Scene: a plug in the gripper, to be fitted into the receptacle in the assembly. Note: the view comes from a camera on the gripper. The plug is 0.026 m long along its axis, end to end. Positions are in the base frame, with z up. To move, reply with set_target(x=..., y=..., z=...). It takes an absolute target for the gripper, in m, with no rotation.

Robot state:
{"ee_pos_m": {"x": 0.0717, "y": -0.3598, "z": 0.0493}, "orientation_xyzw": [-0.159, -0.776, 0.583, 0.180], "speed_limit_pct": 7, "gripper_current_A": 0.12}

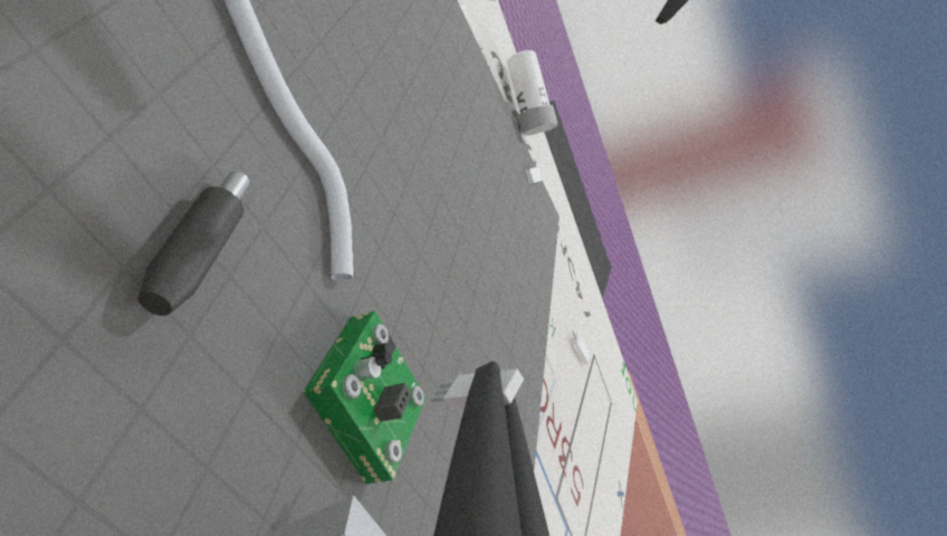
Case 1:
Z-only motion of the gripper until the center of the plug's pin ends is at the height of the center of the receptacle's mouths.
set_target(x=0.0717, y=-0.3598, z=0.0348)
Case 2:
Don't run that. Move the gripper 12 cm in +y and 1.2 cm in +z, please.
set_target(x=0.0717, y=-0.2398, z=0.0613)
